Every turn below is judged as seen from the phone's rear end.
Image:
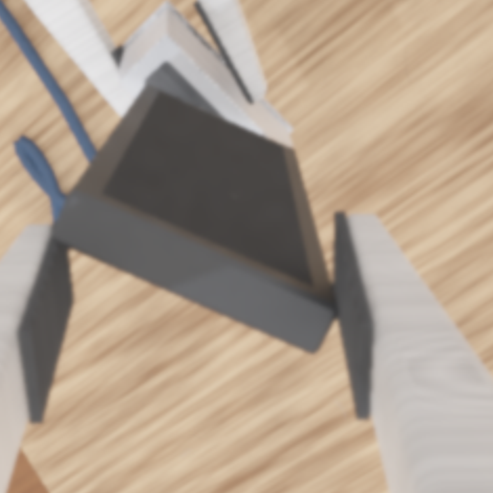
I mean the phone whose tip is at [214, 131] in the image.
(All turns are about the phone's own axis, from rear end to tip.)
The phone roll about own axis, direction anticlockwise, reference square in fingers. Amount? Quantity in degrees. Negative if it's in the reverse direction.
-26
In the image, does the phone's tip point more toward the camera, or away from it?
away
